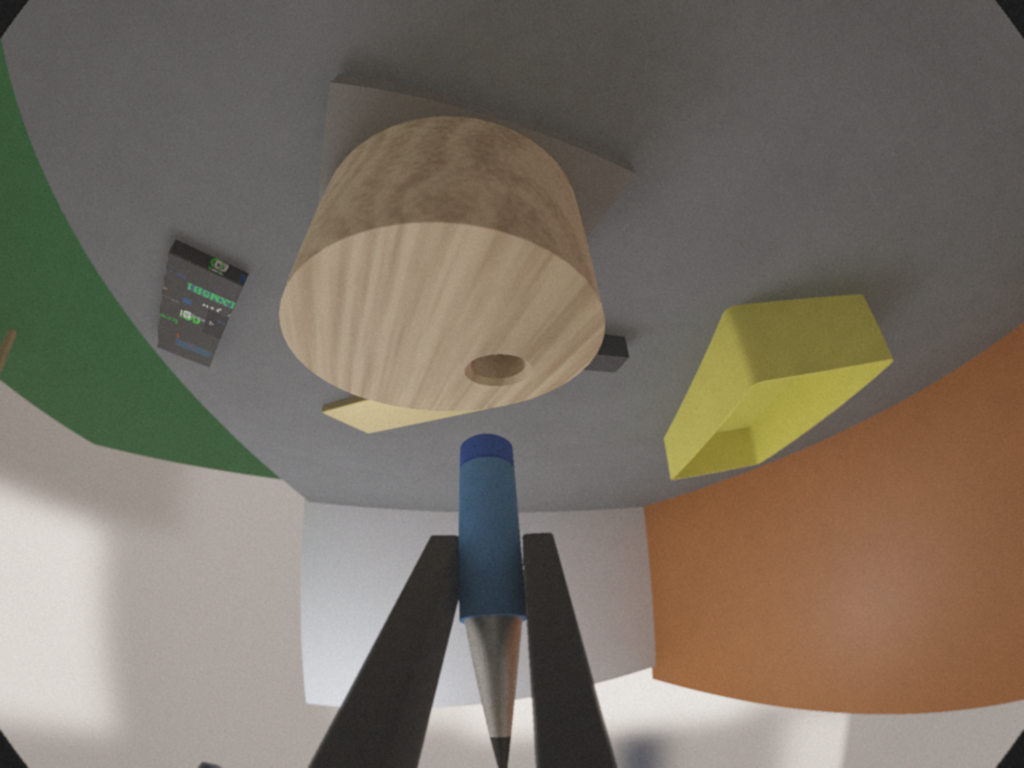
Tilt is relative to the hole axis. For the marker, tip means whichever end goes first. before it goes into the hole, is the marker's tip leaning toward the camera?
no

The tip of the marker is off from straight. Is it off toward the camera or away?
away

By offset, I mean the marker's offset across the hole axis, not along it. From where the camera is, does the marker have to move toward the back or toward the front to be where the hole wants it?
front

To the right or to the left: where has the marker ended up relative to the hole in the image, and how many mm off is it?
To the left, 4 mm
